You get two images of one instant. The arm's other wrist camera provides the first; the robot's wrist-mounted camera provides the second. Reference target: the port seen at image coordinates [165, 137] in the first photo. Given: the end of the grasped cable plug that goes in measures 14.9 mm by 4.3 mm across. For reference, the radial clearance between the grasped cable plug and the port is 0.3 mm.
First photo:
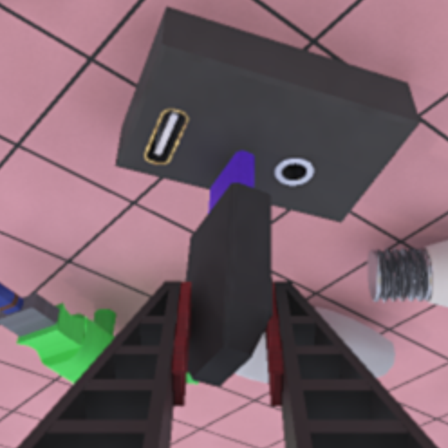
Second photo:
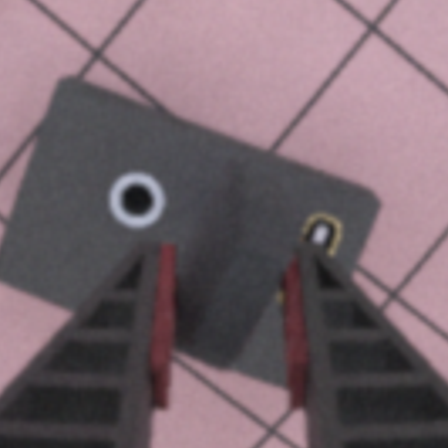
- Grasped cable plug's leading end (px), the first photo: [231, 173]
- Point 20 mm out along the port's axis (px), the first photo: [158, 213]
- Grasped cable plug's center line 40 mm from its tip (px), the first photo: [222, 346]
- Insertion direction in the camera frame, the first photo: [0.00, -0.68, 0.73]
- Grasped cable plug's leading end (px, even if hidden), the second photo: [223, 214]
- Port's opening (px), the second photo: [309, 264]
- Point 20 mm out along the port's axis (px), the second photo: [320, 301]
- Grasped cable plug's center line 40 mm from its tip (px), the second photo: [236, 292]
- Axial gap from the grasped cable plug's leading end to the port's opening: 2.1 mm
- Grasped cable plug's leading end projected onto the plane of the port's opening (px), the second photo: [223, 211]
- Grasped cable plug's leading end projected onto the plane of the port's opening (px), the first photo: [231, 166]
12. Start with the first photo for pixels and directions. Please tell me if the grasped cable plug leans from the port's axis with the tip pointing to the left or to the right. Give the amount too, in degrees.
Right, 3 degrees
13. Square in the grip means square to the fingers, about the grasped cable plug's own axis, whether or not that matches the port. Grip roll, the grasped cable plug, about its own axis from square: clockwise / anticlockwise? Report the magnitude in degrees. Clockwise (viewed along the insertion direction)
Clockwise, 27 degrees
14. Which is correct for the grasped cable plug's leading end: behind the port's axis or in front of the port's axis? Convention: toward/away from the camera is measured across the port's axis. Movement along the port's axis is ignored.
Behind
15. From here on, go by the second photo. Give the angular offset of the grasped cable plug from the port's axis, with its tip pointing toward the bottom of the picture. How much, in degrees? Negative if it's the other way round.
-1
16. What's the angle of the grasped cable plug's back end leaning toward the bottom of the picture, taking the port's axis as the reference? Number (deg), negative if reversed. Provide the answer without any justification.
1
